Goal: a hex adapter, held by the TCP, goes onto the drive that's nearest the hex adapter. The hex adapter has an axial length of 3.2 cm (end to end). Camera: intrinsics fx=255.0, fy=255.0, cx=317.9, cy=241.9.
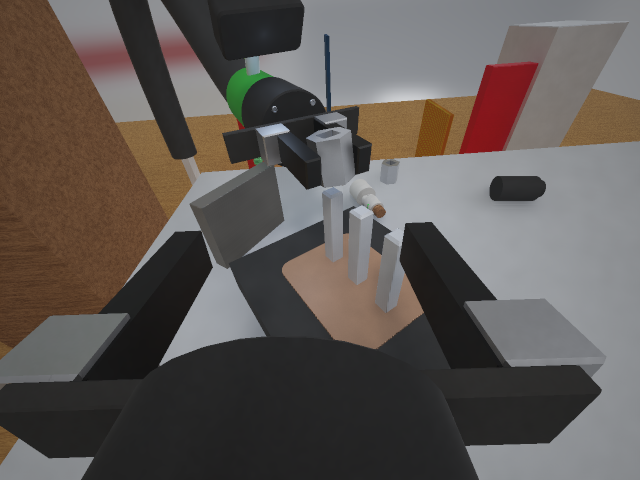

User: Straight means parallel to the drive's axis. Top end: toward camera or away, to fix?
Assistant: toward
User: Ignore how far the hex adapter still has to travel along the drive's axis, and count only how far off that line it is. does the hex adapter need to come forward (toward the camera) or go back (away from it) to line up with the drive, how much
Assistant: back, 4.6 mm
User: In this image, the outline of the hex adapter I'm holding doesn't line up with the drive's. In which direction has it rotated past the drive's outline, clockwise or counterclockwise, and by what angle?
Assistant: Clockwise, 7°.
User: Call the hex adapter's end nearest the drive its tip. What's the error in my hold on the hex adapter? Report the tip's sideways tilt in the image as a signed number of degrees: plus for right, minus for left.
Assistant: 7°
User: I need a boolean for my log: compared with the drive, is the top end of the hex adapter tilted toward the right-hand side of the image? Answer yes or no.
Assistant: no
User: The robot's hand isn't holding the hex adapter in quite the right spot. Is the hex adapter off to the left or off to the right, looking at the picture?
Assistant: It's off to the right.
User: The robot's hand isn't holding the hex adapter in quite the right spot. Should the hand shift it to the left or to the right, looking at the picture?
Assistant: It should shift it to the left.
